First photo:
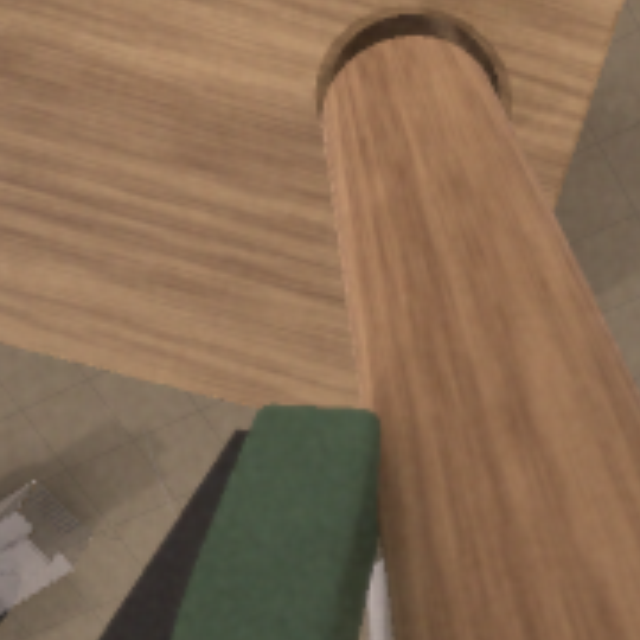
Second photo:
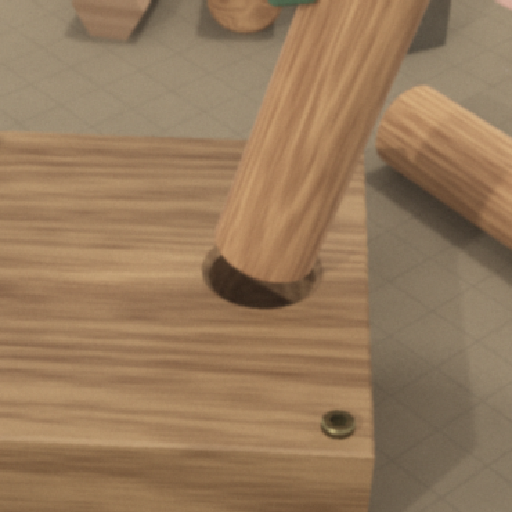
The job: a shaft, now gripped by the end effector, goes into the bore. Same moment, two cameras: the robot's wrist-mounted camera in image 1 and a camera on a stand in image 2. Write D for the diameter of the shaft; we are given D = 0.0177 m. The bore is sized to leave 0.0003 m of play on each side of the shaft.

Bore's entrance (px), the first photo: (413, 100)
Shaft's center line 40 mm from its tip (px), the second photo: (342, 53)
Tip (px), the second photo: (263, 251)
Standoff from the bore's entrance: 4 mm
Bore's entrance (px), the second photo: (262, 269)
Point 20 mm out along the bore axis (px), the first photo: (385, 181)

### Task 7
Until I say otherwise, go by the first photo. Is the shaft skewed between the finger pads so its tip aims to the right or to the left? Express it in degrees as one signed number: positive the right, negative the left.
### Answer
-15
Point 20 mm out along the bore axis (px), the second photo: (266, 173)
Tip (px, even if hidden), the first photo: (408, 111)
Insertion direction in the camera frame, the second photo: [0.00, 0.72, 0.70]
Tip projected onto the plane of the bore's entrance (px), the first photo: (413, 98)
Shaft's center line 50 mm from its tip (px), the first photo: (517, 468)
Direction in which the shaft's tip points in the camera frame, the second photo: [-0.26, 0.67, 0.69]
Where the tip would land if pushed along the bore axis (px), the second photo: (262, 269)
